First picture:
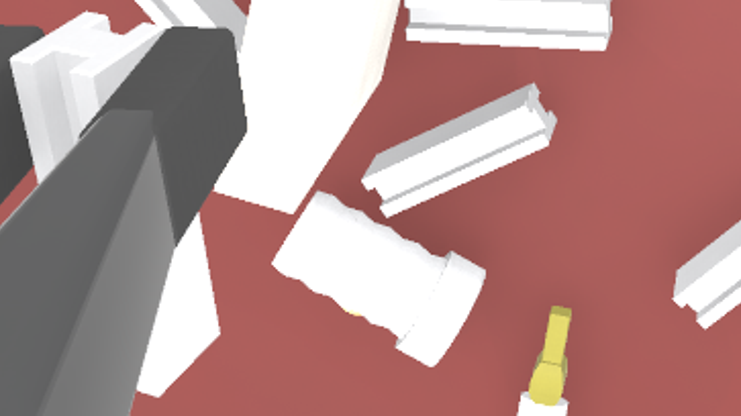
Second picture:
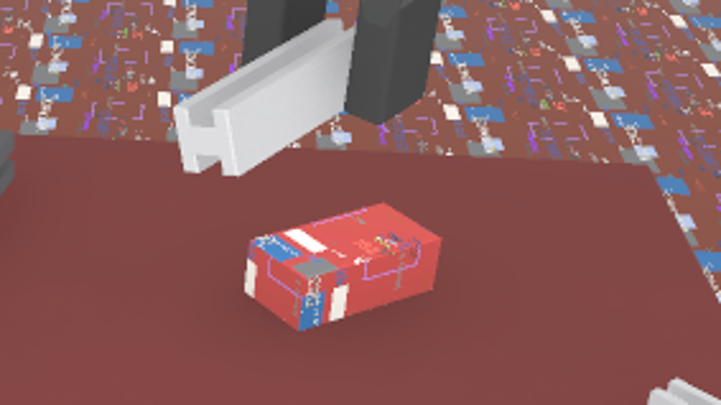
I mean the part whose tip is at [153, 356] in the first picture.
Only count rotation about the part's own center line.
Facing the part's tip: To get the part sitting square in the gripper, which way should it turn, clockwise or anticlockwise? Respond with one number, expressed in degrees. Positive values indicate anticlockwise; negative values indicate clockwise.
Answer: -18
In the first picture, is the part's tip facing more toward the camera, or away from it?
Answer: away
